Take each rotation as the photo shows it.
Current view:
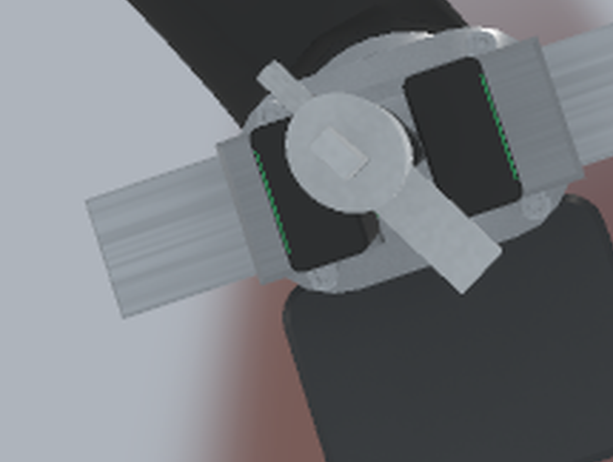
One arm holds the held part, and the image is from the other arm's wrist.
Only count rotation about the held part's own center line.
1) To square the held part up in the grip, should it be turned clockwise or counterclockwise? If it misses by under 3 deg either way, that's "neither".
clockwise
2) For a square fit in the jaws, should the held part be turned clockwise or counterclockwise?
clockwise
